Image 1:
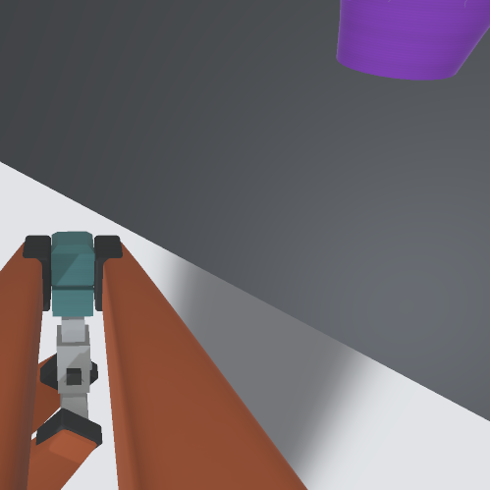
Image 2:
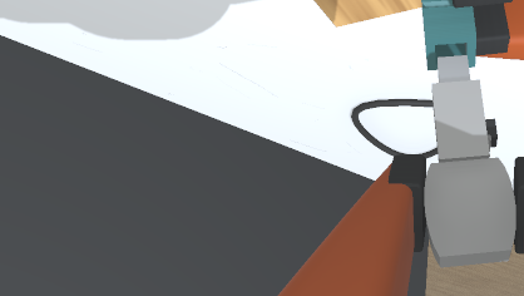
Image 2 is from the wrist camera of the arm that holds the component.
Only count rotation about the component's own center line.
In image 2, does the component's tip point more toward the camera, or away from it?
Away
